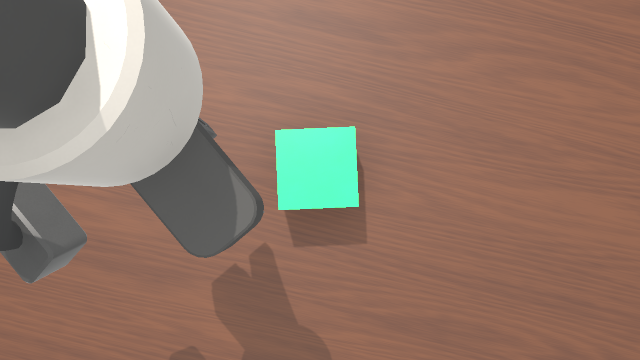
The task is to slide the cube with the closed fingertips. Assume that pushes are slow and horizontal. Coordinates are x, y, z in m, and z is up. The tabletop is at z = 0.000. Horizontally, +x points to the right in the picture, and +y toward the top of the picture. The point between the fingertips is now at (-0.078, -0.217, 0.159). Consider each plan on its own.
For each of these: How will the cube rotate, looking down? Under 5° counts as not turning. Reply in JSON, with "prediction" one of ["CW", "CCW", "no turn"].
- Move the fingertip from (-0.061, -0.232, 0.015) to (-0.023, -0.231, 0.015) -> {"prediction": "no turn"}
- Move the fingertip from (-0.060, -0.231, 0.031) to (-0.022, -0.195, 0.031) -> {"prediction": "CW"}
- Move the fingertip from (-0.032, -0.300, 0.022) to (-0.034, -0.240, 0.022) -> {"prediction": "CW"}
